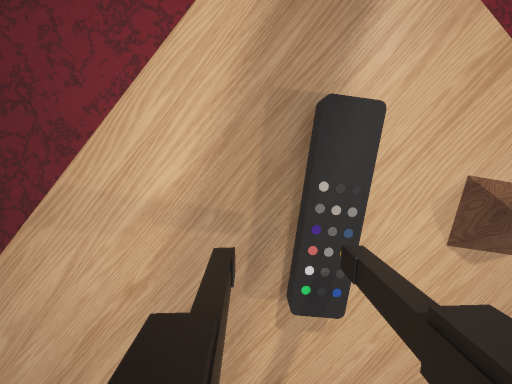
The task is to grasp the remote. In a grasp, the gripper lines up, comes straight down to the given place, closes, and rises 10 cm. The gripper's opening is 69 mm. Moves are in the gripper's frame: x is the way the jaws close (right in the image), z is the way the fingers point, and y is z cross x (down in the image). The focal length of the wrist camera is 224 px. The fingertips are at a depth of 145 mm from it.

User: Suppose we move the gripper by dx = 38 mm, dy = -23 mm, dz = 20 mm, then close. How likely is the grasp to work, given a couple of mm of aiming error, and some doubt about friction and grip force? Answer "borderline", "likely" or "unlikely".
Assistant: borderline
